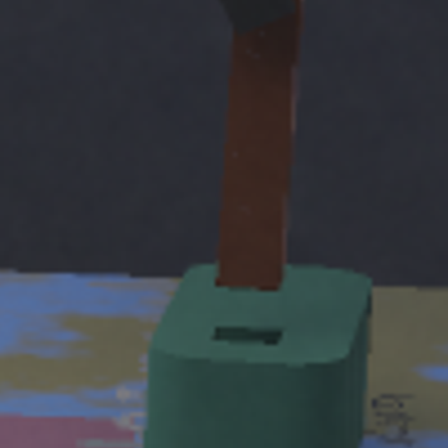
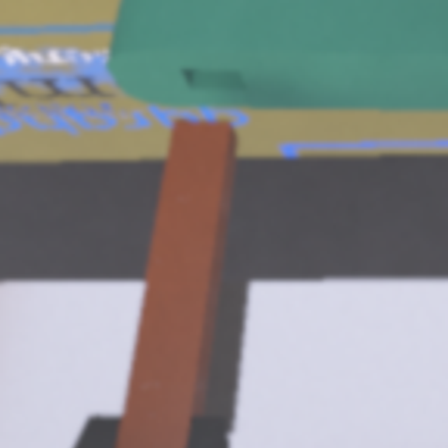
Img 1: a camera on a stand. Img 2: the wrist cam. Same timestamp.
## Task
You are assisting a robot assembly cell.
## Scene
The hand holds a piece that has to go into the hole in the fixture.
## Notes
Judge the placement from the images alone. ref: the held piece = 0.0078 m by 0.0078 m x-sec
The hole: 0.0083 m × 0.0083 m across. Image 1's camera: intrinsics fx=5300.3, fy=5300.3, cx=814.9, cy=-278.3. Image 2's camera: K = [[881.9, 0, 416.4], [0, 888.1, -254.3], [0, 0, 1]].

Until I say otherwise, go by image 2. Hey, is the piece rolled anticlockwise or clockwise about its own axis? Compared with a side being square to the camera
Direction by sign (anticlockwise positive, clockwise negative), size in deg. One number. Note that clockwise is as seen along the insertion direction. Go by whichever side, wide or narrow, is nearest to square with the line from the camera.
+11.9
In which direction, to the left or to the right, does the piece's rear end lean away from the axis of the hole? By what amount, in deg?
Left, 0.2 degrees
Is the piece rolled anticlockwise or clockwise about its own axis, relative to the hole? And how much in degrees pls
0.0 degrees
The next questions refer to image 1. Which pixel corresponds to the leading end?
[250, 283]
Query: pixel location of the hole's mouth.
[247, 335]
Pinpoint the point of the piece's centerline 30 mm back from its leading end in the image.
[266, 42]
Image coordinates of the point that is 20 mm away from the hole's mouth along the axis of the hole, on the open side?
[256, 175]
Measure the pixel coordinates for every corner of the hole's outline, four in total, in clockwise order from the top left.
[217, 326], [283, 330], [278, 344], [210, 340]
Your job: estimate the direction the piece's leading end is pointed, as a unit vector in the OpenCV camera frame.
[-0.08, 0.99, 0.10]
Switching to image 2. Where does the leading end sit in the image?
[207, 127]
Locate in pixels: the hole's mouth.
[214, 79]
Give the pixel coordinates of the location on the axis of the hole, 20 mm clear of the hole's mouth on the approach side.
[191, 237]
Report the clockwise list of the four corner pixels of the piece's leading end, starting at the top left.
[173, 118], [230, 119], [238, 136], [184, 135]
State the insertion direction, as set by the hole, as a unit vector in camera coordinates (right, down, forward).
[0.01, -0.77, 0.63]
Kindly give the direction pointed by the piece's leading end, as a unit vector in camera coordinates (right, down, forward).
[0.01, -0.78, 0.62]
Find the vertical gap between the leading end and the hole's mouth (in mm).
7 mm
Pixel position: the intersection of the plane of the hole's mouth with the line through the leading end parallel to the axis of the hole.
[214, 79]
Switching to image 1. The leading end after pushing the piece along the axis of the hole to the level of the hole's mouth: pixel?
[247, 335]
